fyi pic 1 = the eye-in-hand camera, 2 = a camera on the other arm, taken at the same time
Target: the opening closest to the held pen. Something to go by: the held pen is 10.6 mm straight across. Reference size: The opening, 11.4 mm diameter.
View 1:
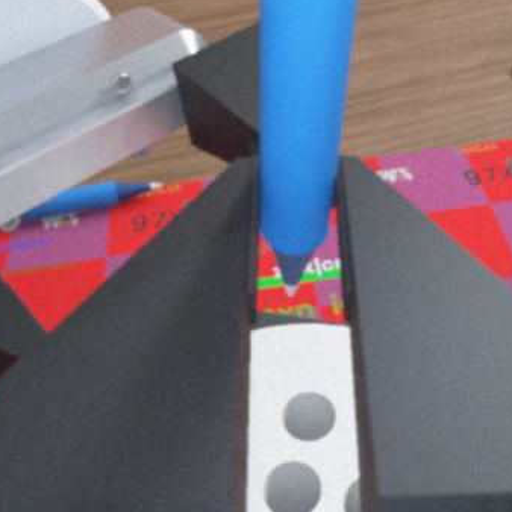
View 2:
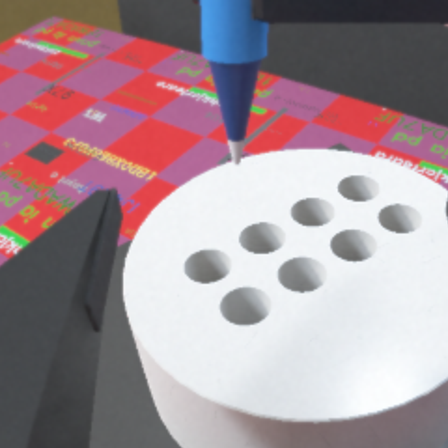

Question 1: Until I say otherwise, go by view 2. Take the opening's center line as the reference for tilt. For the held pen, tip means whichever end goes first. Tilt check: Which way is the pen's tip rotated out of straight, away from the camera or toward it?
The tip is rotated 9.4° toward the camera.

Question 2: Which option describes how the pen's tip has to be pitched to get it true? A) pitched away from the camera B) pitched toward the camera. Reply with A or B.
A

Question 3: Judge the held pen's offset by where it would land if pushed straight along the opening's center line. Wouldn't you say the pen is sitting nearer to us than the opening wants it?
Yes

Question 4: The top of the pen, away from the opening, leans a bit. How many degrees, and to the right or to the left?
2.9° to the right

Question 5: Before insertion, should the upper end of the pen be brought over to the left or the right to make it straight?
left
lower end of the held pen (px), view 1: (290, 293)
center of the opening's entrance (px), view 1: (309, 415)
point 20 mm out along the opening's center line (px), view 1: (305, 360)
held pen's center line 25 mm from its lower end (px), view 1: (295, 206)
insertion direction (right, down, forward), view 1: [0.03, 0.76, 0.65]
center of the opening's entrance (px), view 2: (245, 305)
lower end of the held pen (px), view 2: (236, 164)
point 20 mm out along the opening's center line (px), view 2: (239, 237)
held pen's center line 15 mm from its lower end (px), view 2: (235, 83)
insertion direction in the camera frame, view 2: [0.01, 0.79, 0.62]
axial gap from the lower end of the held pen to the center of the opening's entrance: 39.0 mm
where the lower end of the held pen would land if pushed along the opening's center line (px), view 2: (249, 311)
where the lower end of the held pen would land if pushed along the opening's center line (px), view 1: (300, 413)

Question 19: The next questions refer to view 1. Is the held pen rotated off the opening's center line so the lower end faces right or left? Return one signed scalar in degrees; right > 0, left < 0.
-4.3

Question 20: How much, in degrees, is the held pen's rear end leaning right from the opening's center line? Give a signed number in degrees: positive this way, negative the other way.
4.3
